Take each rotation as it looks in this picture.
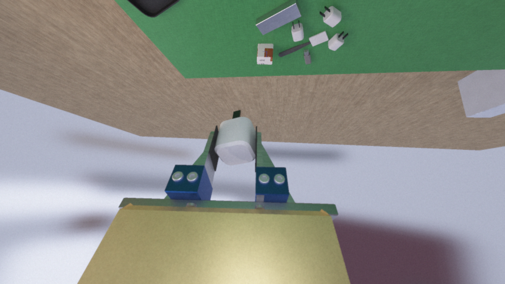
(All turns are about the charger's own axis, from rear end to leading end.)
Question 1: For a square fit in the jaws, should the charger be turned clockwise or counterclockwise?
Clockwise
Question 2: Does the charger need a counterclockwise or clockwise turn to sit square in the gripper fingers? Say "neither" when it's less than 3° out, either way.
Clockwise
